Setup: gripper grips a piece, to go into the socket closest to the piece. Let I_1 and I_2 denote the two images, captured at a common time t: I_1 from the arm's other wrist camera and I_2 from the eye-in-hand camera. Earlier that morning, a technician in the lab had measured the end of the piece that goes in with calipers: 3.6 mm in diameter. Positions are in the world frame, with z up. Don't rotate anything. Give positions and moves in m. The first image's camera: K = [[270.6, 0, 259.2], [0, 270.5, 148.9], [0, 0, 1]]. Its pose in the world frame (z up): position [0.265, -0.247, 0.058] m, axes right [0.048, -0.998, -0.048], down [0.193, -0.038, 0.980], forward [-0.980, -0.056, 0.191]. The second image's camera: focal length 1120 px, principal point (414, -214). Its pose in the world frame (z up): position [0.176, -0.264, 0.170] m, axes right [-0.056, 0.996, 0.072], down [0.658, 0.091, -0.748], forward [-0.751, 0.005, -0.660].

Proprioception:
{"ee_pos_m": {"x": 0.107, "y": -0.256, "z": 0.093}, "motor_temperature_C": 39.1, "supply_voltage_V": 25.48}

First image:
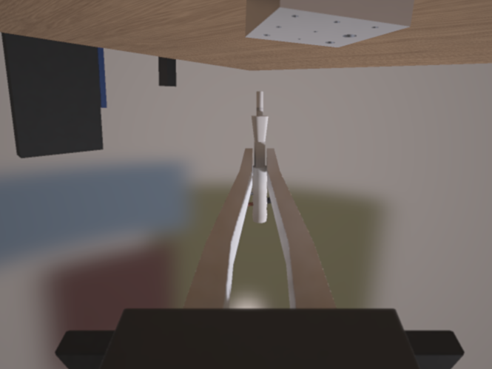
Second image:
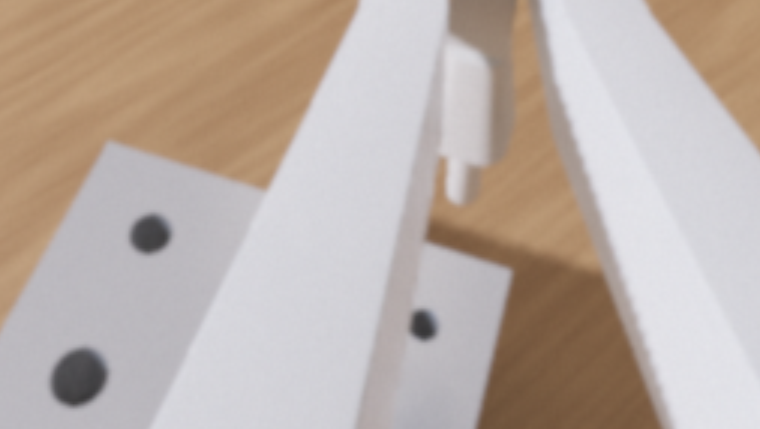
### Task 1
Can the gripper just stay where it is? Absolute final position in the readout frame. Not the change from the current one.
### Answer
{"x": 0.107, "y": -0.256, "z": 0.093}
